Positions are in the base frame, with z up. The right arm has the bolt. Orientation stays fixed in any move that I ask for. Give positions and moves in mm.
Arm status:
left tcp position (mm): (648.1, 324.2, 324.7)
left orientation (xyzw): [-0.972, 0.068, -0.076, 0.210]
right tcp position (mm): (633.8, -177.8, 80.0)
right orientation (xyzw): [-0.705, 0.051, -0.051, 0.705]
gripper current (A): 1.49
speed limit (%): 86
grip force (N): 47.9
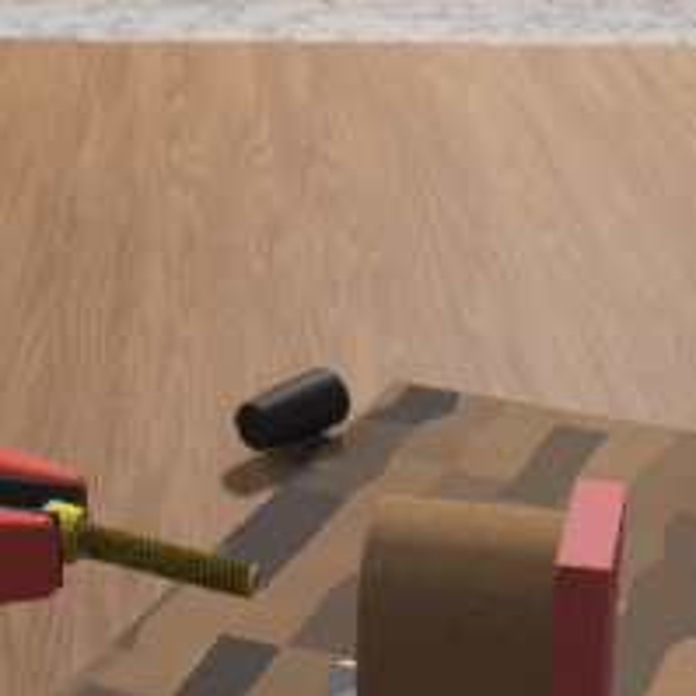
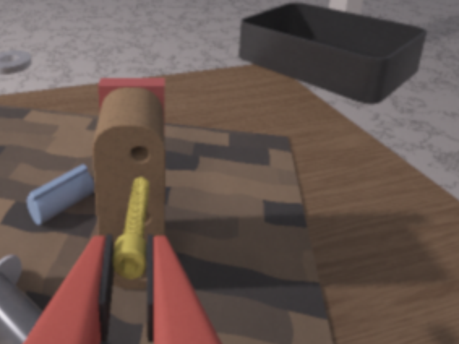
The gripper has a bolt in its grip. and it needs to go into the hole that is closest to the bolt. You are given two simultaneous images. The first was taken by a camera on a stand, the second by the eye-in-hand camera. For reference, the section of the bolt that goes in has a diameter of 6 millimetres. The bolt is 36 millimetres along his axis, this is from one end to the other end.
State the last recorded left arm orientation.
[-0.972, 0.068, -0.076, 0.210]

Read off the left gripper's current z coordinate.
324.7
